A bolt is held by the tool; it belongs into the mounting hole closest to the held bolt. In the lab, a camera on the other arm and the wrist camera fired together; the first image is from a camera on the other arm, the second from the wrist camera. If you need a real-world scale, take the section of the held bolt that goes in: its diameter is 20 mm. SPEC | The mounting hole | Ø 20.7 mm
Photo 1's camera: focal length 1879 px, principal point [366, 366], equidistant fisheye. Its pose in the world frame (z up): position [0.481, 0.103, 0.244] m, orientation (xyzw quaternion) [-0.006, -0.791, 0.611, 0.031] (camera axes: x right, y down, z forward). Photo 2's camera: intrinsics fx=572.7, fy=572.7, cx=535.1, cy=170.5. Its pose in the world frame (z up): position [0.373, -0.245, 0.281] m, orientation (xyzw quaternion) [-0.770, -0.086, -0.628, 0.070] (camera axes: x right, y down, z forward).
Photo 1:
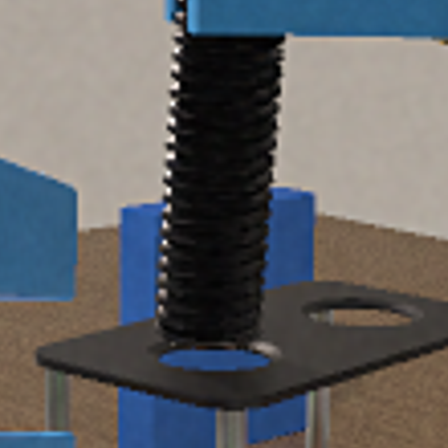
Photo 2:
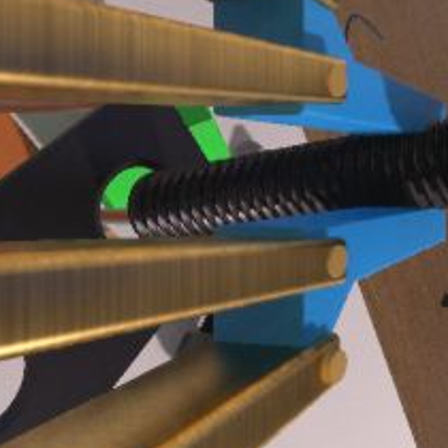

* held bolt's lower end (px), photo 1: [207, 331]
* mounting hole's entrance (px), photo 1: [214, 352]
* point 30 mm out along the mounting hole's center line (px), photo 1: [218, 189]
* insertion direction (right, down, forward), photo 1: [-0.04, 0.97, 0.25]
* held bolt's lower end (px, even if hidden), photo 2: [161, 209]
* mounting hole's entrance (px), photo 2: [143, 209]
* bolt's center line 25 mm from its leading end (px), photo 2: [249, 195]
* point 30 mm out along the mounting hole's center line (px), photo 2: [251, 211]
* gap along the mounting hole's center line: 4 mm
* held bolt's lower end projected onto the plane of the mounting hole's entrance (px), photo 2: [148, 209]
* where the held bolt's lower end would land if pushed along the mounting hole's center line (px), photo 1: [206, 352]

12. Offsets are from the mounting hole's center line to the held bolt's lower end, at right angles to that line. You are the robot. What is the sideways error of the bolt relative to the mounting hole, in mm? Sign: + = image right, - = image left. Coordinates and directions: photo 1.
-1 mm

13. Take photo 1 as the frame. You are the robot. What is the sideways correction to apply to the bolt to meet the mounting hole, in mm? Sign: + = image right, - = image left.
+1 mm

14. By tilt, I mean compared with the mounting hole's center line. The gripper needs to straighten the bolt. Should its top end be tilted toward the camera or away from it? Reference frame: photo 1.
away

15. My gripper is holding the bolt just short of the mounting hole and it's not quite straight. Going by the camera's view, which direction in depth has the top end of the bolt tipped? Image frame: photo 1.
Toward the camera

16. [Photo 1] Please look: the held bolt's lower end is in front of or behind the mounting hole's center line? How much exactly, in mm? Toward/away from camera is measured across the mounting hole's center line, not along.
0 mm

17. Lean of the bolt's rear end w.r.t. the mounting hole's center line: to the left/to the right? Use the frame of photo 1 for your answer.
right

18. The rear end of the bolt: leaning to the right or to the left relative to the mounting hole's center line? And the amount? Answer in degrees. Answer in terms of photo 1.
right, 3 degrees
